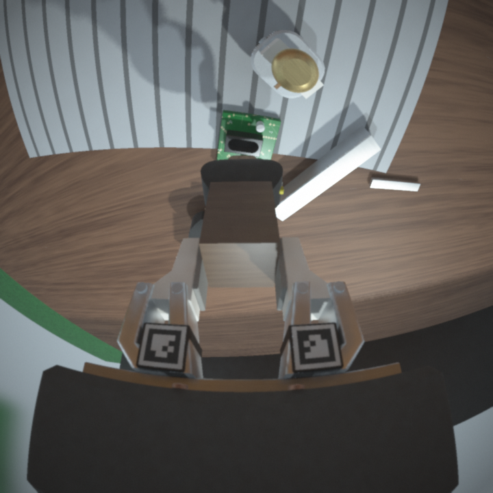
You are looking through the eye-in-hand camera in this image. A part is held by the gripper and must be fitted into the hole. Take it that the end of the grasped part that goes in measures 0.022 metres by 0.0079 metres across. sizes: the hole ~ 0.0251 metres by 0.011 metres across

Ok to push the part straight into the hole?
Not yet. Tilt the part's back end 2° away from the viewer, pivoting on its tip. Twist it 10° clockwise, as seen from its back end. Move the part 2.4 mm toward the viewer. Then slide it straight in.
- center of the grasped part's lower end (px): (242, 159)
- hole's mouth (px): (243, 146)
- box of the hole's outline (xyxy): [227, 138, 258, 153]
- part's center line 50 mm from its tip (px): (241, 199)
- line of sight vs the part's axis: 28°
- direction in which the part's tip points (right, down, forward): [0.00, -0.74, 0.67]
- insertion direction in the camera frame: [0.01, -0.77, 0.64]
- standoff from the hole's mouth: 18.5 mm
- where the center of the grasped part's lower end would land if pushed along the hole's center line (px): (242, 148)
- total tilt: 2°
